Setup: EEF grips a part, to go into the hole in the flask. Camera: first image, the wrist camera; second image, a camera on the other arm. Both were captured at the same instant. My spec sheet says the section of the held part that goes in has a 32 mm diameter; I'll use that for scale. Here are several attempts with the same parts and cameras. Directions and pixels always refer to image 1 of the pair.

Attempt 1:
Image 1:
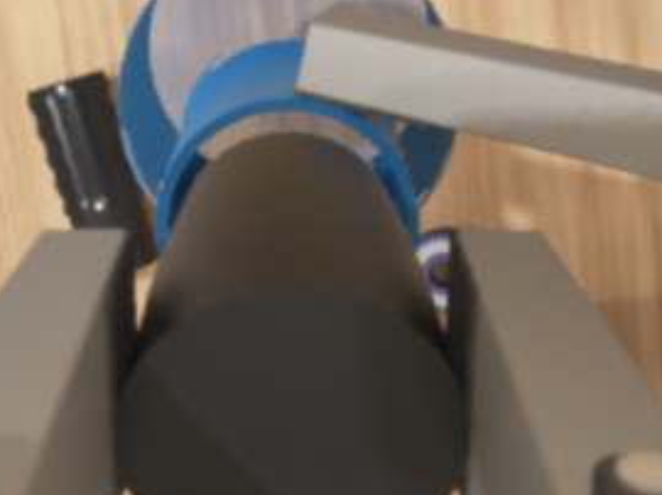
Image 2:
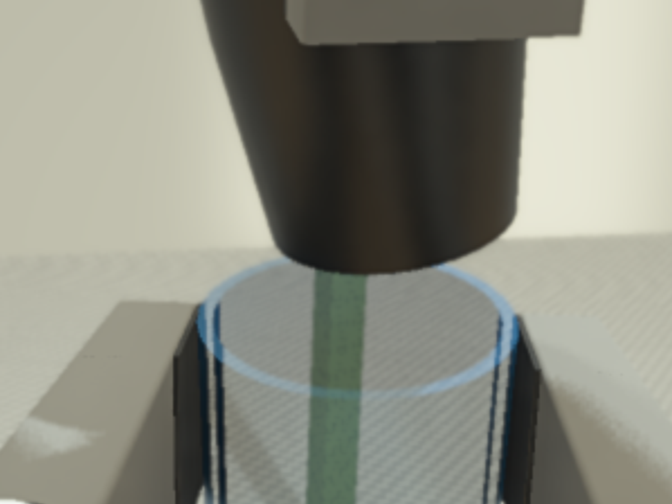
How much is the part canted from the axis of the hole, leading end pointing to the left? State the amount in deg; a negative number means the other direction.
+0.8

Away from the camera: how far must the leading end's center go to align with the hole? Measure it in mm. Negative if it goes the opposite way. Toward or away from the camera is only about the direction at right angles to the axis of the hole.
+3.6

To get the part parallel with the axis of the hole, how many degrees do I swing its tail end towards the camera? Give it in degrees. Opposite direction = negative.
+9.1

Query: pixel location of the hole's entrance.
[287, 228]

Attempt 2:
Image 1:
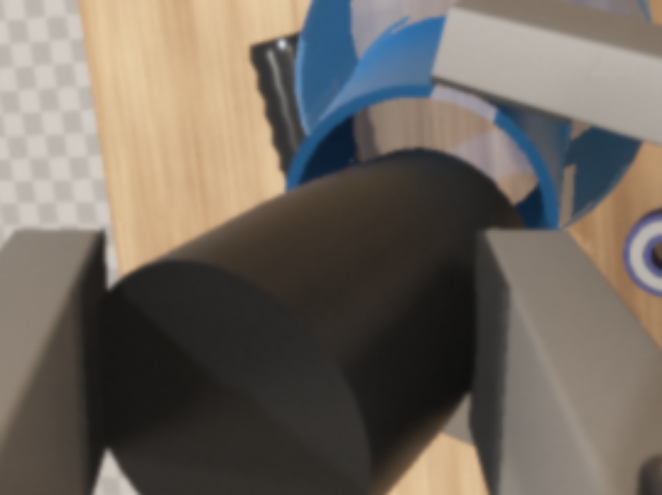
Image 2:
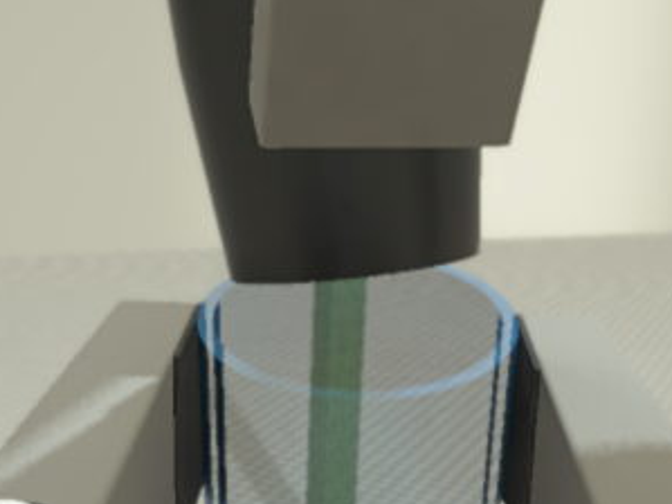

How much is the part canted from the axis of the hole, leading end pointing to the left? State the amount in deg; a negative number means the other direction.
-18.2

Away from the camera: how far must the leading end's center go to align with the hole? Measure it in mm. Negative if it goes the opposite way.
-0.2

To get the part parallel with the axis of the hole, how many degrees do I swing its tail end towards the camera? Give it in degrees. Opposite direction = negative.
+9.9

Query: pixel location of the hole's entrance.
[417, 220]

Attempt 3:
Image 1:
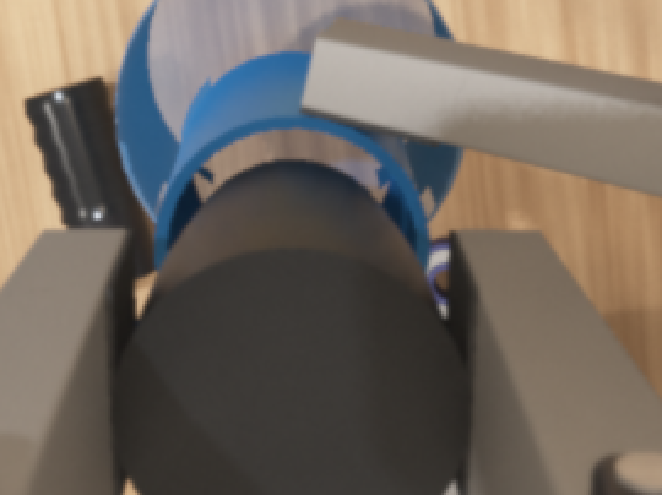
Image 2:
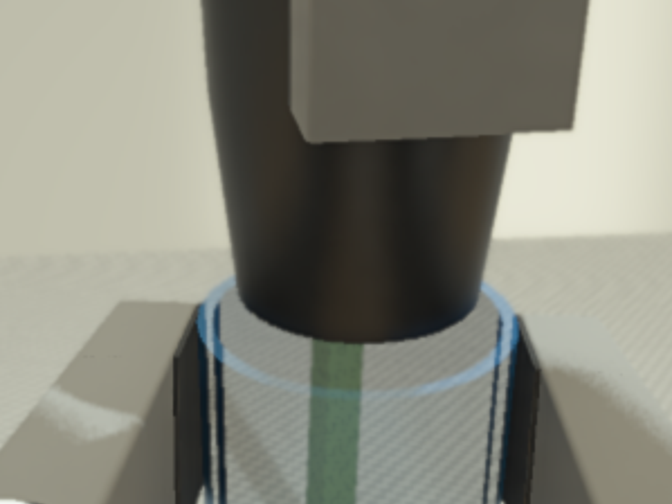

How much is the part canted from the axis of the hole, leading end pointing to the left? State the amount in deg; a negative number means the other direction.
0.0

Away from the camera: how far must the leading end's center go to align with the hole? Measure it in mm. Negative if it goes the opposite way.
-0.1

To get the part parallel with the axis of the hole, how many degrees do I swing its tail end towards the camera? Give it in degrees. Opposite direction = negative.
0.0

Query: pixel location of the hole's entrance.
[292, 250]

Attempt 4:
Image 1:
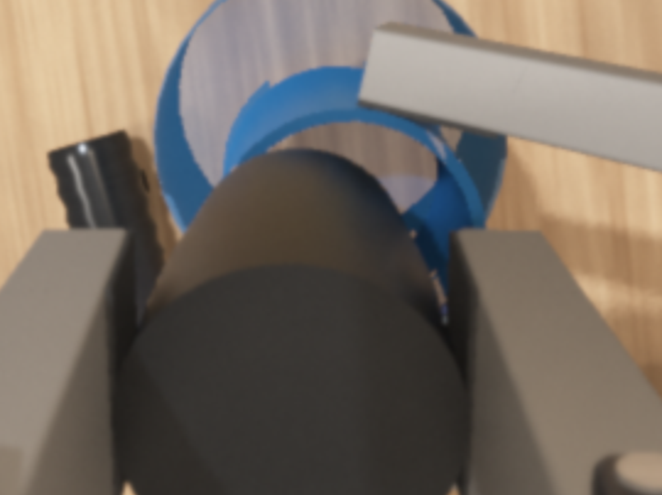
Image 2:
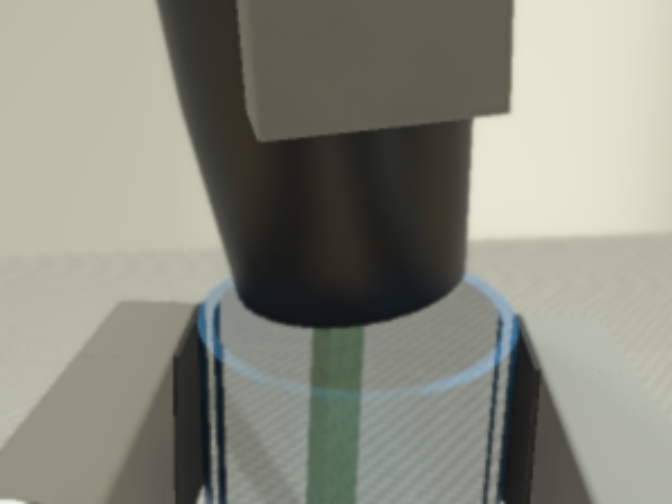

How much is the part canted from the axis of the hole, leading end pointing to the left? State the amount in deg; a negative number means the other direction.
-1.5

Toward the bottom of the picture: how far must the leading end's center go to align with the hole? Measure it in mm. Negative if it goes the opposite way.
+0.4

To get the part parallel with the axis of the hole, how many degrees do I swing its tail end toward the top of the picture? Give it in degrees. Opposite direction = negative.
+7.6

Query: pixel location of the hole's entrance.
[348, 246]

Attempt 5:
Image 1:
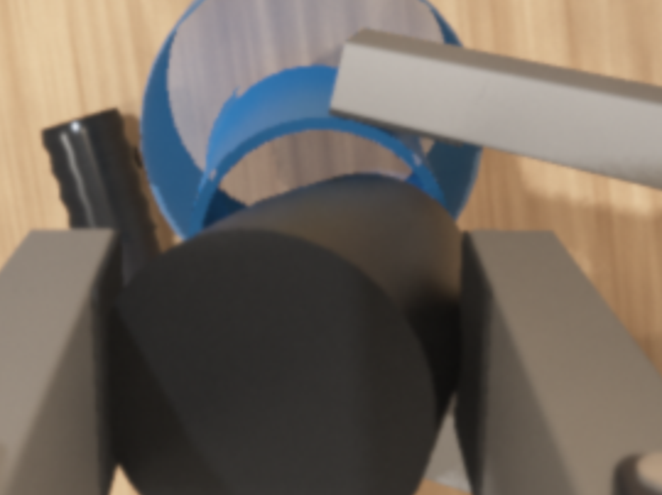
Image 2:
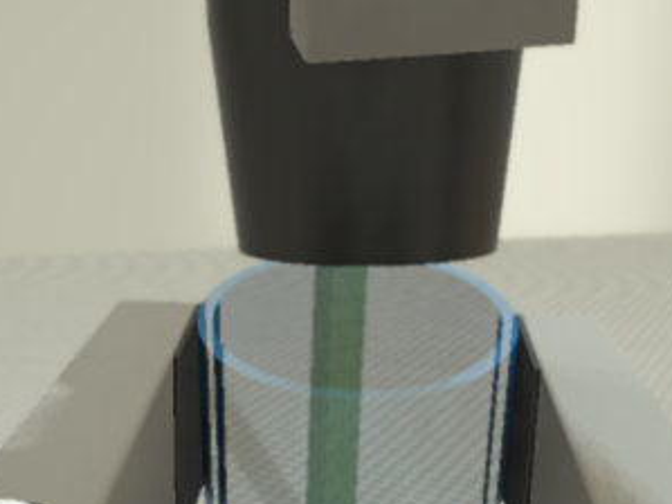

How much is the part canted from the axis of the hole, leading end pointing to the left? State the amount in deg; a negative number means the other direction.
-16.1

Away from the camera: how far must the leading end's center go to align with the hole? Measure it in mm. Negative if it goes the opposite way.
-1.2

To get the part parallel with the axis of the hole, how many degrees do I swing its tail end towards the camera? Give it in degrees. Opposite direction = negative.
-3.8

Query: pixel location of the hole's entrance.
[320, 248]
